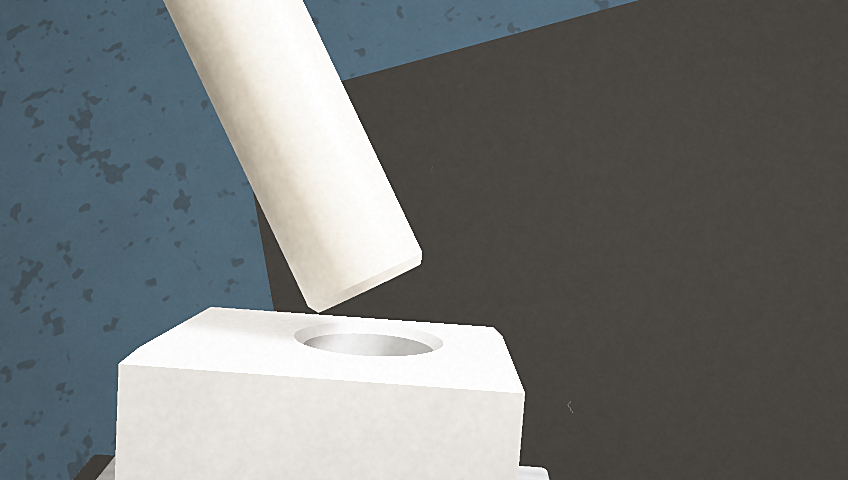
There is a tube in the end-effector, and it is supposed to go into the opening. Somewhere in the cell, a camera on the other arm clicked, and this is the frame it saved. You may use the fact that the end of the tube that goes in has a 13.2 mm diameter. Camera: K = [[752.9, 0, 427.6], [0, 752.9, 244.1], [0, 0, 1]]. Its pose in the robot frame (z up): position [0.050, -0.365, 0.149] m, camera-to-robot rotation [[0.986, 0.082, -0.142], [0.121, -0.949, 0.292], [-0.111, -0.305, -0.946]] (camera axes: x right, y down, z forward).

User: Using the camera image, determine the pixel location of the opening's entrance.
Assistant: [369, 338]
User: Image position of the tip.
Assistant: [369, 288]
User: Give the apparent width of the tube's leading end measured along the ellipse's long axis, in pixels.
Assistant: 113
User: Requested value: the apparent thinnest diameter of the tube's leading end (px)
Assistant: 2
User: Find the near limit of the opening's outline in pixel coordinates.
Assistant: [368, 353]
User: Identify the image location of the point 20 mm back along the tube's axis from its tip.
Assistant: [288, 116]
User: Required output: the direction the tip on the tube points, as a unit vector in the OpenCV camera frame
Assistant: [0.43, 0.90, 0.00]
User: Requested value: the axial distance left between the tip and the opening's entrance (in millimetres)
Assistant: 5.4
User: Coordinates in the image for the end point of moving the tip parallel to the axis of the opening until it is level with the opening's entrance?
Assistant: [366, 337]
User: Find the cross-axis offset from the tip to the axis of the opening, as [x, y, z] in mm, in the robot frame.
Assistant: [0.3, 0.0, 0.0]
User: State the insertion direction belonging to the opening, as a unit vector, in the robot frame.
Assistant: [0.00, -0.93, -0.38]
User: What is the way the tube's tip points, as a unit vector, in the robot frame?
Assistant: [0.50, -0.81, -0.32]
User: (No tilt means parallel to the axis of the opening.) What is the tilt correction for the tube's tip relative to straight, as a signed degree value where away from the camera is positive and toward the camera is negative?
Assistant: +8°
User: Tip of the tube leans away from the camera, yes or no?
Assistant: No
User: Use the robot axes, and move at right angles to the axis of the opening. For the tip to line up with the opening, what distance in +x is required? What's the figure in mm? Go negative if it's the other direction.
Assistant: 0.3
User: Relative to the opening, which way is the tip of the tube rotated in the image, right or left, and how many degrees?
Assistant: Right, 29 degrees
